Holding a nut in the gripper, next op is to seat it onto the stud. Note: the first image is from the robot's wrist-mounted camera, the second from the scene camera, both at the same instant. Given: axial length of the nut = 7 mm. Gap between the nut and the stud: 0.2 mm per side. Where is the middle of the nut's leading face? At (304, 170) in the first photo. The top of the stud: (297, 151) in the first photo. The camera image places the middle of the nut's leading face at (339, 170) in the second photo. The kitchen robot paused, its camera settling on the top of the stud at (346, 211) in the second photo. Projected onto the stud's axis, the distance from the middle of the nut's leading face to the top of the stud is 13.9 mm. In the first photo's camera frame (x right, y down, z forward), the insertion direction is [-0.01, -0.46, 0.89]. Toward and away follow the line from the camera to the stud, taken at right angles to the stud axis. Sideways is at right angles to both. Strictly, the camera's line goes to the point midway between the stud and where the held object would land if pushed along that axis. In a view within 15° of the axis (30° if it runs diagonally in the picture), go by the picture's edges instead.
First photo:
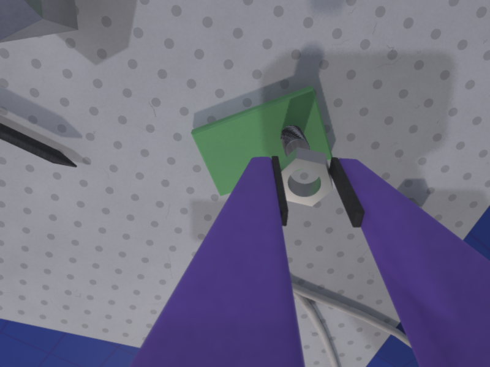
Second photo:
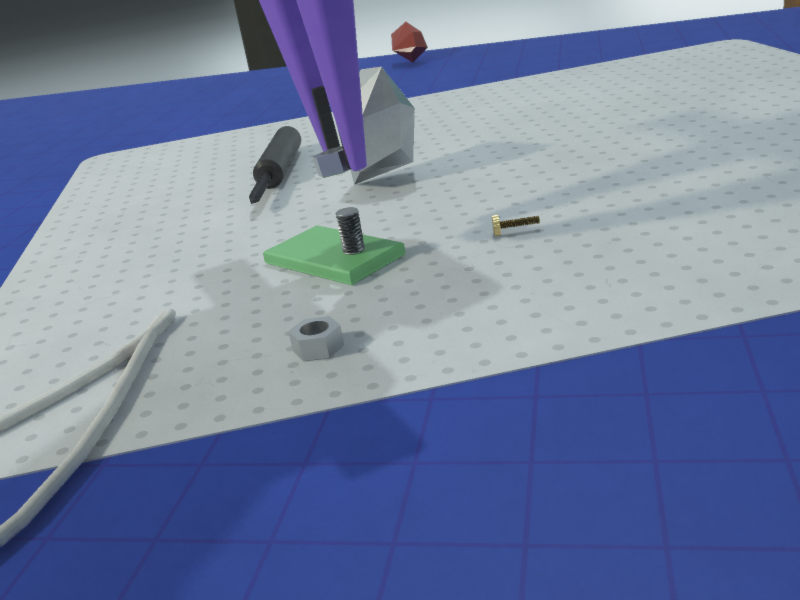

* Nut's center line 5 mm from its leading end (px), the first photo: (304, 179)
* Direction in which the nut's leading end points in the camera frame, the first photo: [0.17, -0.51, 0.84]
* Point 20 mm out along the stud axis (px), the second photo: (336, 152)
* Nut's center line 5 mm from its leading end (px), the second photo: (334, 156)
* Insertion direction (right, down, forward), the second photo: [0.14, 0.89, 0.43]
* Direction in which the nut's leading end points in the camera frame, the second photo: [0.29, 0.91, 0.31]
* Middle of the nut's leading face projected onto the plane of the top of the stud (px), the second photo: (346, 211)
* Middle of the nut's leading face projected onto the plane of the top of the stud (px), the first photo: (297, 151)
